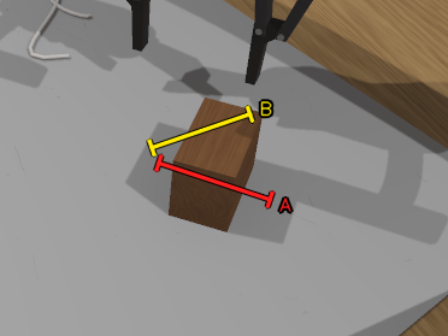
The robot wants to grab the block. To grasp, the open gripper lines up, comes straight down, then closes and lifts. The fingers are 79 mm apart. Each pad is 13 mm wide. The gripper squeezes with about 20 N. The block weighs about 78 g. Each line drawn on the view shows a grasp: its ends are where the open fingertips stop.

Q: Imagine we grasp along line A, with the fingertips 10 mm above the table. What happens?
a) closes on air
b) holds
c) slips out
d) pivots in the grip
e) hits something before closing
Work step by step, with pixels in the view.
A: Open fingertips: (158, 163) and (269, 199)
Way in: clear.
The fingers overlap it by 40 mm from their tips.
Width at the pads: 40 mm
Once gripped, the pads press on it head-on.
Weight: about 78 g
Center of mass: (215, 163), 1 mm horizontally from the middle of where it's gripped
The pads can hold that.
Answer: b
